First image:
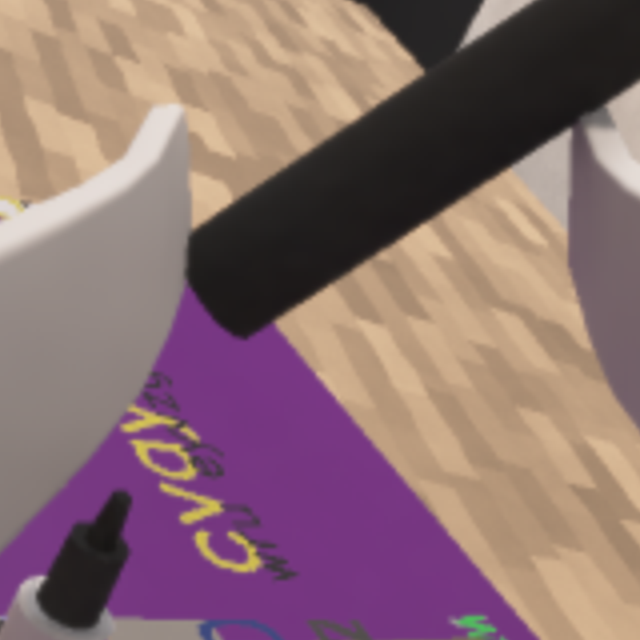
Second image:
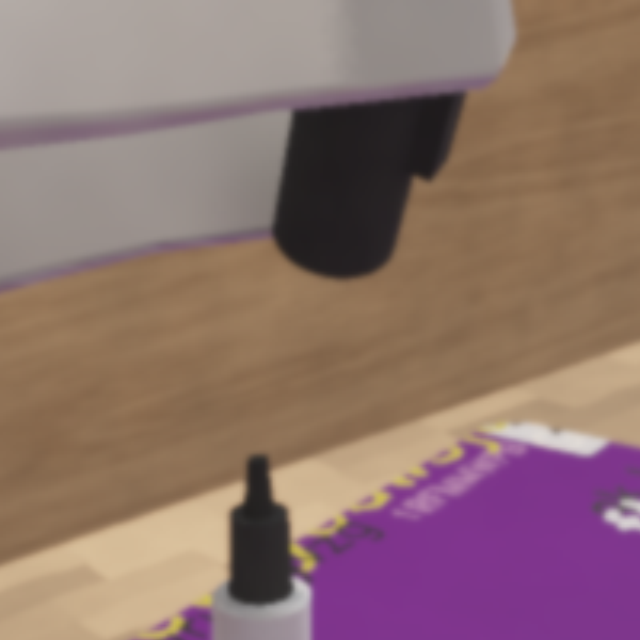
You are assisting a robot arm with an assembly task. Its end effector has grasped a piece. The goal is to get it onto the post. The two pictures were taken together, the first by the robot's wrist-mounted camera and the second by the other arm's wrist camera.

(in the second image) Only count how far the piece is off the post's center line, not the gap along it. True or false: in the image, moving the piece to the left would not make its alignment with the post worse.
True
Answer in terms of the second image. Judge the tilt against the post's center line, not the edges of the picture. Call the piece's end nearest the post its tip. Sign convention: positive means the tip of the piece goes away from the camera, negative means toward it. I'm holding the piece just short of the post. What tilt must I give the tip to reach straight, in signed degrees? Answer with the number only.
-27
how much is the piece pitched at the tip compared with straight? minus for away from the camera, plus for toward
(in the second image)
-27°
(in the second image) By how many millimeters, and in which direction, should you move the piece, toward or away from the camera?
3.1 mm toward the camera
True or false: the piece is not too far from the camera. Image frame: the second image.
False
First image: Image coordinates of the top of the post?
(123, 496)
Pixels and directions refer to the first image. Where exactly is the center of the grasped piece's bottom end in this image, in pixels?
(212, 289)
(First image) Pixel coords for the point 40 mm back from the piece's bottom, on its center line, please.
(565, 55)
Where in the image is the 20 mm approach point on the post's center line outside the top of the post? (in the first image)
(208, 326)
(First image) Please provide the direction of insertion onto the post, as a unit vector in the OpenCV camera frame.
[-0.45, 0.85, 0.26]
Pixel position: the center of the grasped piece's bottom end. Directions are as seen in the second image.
(333, 237)
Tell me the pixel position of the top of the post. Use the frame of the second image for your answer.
(257, 457)
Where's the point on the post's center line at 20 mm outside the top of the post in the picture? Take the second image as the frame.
(253, 251)
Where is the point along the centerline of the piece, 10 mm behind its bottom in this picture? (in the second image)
(353, 146)
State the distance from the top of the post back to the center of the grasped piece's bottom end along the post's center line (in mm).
20.2 mm
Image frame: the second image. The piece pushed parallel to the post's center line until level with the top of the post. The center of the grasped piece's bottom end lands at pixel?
(332, 444)
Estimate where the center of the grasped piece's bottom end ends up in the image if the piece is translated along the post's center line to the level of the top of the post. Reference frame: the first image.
(130, 455)
